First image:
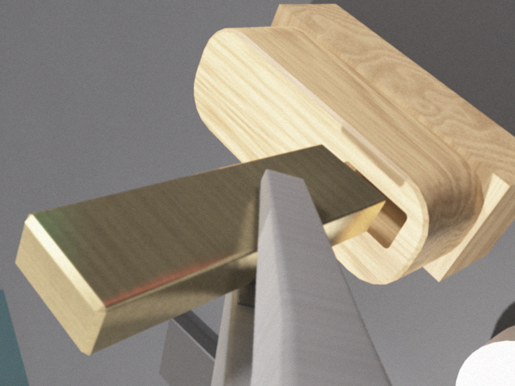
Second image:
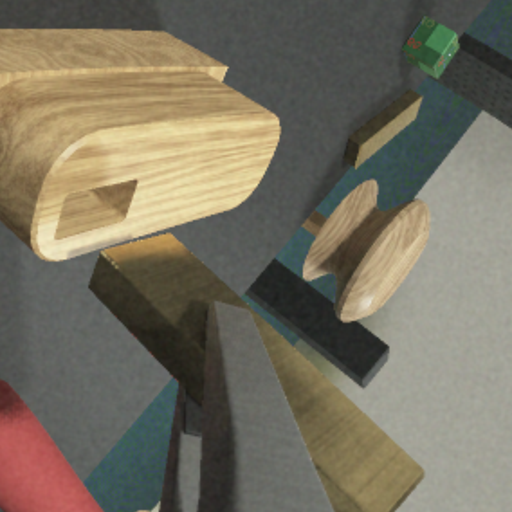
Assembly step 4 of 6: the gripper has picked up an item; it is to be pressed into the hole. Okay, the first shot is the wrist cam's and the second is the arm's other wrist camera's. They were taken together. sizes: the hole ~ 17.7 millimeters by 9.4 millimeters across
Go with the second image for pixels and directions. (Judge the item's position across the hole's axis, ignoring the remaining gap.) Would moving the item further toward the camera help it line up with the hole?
Yes
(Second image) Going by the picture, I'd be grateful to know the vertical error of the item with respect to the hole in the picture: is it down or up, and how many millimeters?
Down, 3 mm
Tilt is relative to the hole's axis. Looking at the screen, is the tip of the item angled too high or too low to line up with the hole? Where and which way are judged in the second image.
Too high
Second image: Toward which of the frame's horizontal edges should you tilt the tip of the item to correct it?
Toward the bottom edge
